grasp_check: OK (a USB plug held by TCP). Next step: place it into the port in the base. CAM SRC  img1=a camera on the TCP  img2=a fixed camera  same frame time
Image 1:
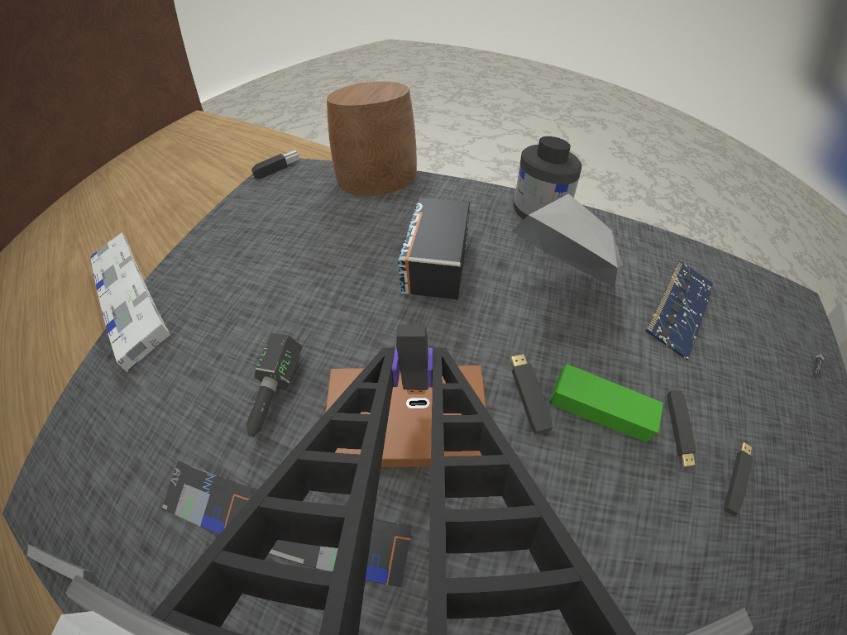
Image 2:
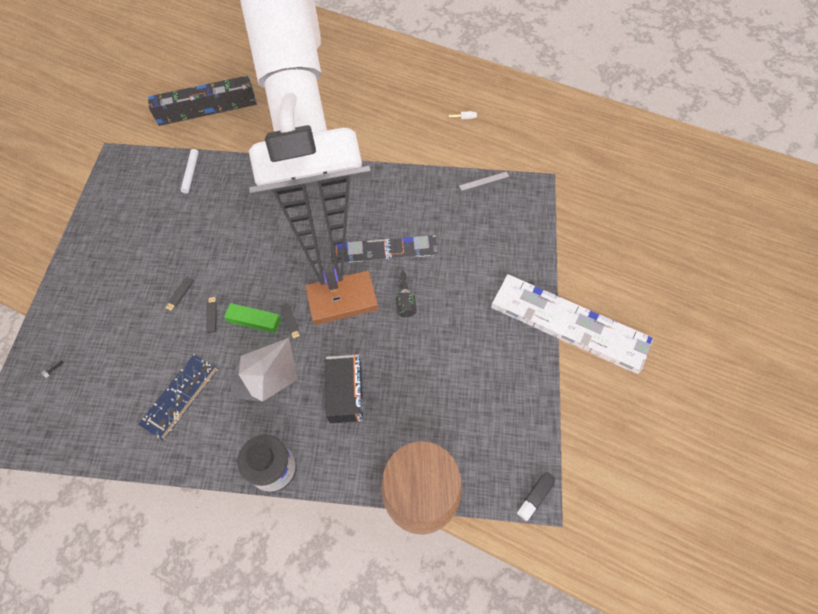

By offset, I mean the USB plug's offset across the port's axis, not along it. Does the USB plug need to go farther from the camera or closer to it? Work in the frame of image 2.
Closer to the camera, by 2.3 mm.
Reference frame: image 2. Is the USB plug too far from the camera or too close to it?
Too far from the camera, by 2.3 mm.
